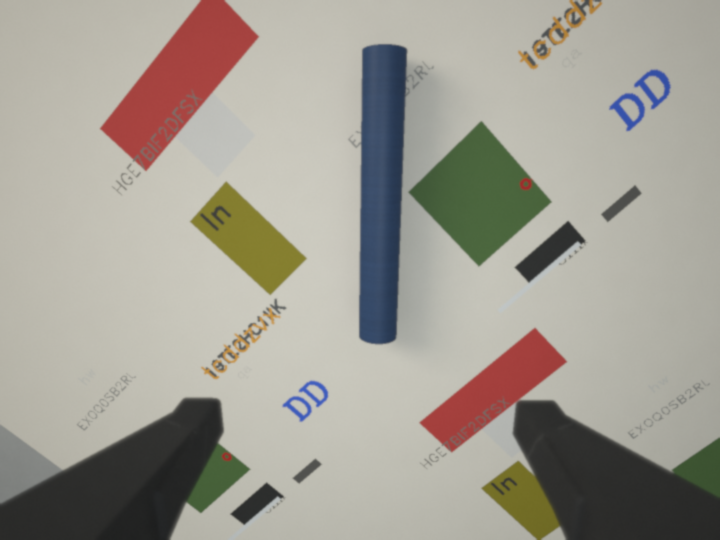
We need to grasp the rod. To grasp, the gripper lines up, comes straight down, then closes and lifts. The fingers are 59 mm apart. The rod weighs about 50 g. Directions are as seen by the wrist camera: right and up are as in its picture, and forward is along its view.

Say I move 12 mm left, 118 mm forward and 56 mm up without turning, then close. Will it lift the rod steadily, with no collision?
No.

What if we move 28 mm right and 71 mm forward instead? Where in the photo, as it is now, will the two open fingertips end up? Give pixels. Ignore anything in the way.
[360, 348] and [516, 349]

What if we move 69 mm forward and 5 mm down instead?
[285, 363] and [443, 364]

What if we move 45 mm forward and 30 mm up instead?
[271, 269] and [458, 269]

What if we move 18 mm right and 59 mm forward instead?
[330, 355] and [500, 356]

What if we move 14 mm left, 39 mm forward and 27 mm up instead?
[221, 278] and [418, 279]

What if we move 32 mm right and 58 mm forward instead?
[372, 355] and [544, 356]

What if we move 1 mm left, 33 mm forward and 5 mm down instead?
[257, 389] and [463, 391]

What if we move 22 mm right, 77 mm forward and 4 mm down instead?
[344, 355] and [494, 356]
